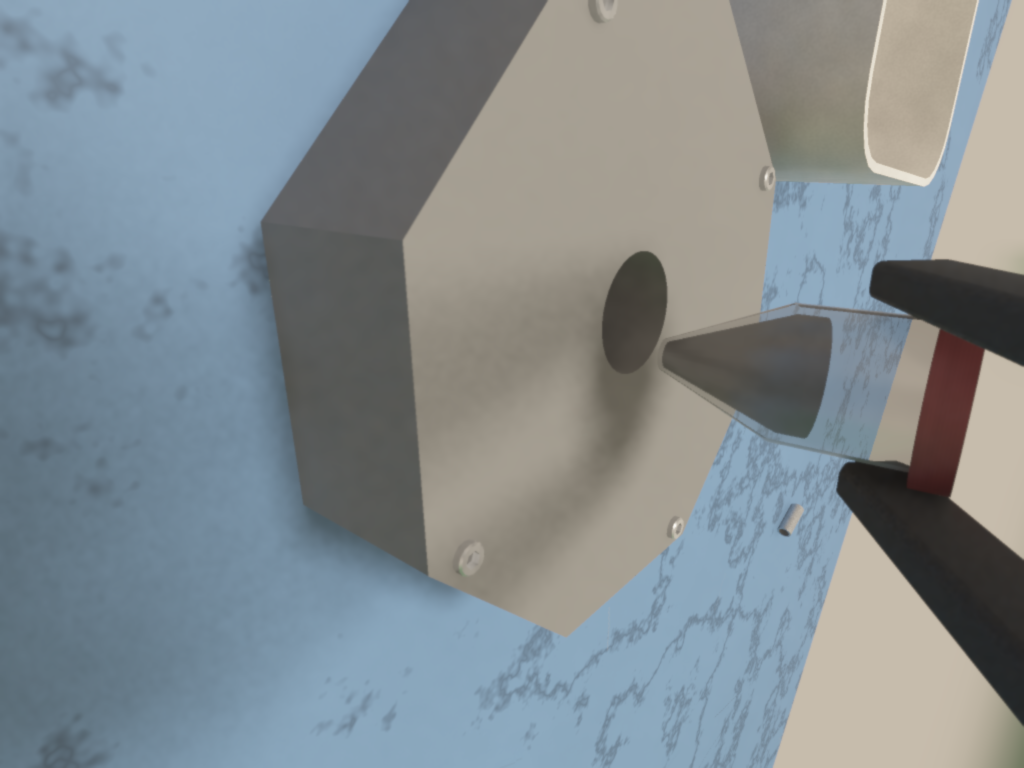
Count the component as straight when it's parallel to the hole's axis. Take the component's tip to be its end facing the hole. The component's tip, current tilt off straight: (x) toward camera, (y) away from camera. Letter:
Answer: x

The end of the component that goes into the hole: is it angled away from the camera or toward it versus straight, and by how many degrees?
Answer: Toward the camera, 6°

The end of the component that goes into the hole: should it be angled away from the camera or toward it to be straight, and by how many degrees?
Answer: Away from the camera, 6°

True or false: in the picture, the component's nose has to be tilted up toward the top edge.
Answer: True

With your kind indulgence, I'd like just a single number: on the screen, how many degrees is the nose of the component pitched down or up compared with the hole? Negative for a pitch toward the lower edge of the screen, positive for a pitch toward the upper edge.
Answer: -3°

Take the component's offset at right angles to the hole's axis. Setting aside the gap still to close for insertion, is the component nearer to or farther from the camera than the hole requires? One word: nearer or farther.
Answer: nearer

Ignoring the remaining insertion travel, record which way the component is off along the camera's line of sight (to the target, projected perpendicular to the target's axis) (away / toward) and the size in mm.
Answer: Toward, 4.4 mm

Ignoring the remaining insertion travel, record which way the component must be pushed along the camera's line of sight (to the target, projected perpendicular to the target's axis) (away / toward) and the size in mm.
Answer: Away, 4.4 mm

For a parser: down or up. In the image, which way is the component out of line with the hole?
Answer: down
